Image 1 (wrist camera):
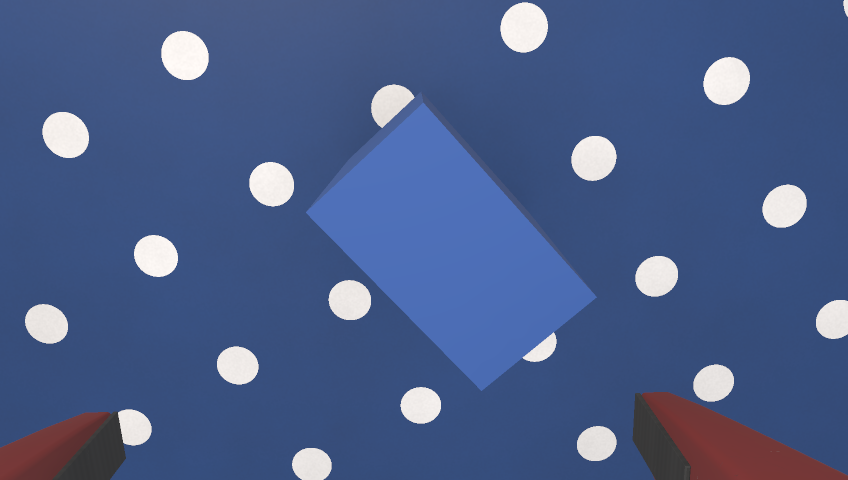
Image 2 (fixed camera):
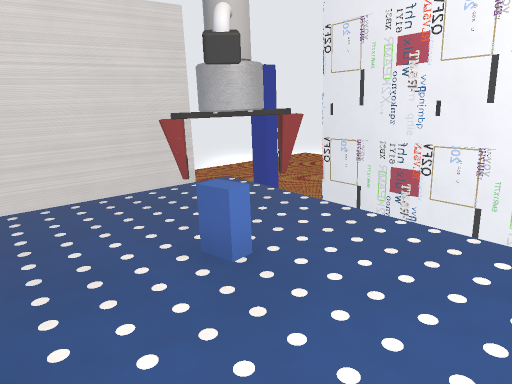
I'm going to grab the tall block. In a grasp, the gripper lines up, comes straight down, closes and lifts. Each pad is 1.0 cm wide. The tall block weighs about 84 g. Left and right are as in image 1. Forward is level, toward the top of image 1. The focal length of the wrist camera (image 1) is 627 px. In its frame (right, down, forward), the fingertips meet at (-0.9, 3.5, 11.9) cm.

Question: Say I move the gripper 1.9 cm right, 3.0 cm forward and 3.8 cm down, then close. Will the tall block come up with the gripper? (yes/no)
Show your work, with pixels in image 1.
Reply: Open fingertips: (262, 233) and (673, 218)
Their height above the table: 3.5 cm
Way in: clear.
The fingers overlap it by 3.7 cm from their tips.
Width at the pads: 4.1 cm
Once gripped, the pads press on it head-on.
Weight: about 84 g
Center of mass: (445, 212), 0.4 cm horizontally from the middle of where it's gripped
The pads can hold that.
Answer: yes

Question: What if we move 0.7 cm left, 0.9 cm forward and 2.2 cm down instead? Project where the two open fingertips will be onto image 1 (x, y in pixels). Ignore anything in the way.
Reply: (129, 344) and (571, 328)
